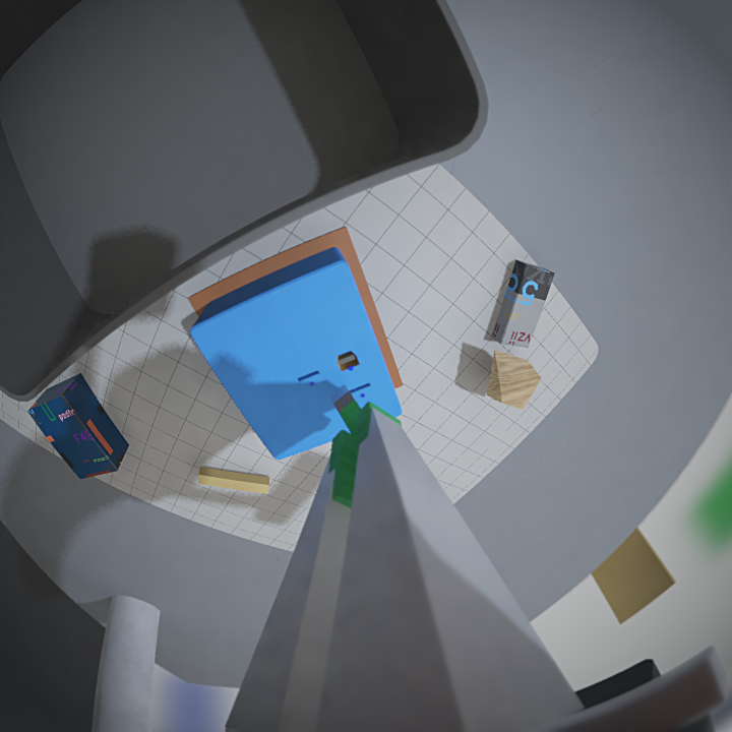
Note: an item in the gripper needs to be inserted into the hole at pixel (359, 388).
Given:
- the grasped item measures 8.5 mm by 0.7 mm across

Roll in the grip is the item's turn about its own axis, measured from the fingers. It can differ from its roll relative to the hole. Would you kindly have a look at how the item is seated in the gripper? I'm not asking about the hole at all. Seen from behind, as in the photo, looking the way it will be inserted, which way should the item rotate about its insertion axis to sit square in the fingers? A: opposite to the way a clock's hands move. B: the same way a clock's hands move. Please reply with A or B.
A
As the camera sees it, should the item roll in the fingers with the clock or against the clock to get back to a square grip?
against the clock
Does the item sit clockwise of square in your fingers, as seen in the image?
Yes
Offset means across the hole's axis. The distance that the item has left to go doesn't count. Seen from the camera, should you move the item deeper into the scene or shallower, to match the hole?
Deeper
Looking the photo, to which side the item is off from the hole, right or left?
Left
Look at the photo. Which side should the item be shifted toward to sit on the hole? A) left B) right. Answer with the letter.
B
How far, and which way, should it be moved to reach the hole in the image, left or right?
9 mm right
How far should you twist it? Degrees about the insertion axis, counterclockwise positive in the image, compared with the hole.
-15.1
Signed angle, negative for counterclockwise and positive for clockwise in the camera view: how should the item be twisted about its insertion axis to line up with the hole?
15.1°
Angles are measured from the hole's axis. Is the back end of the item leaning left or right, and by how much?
Right, 13.6°
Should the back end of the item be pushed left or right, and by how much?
Left, 13.6°
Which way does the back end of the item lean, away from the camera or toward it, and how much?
Away from the camera, 5.2 degrees.
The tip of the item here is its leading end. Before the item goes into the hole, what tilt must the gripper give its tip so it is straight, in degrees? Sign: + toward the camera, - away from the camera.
-5.2°
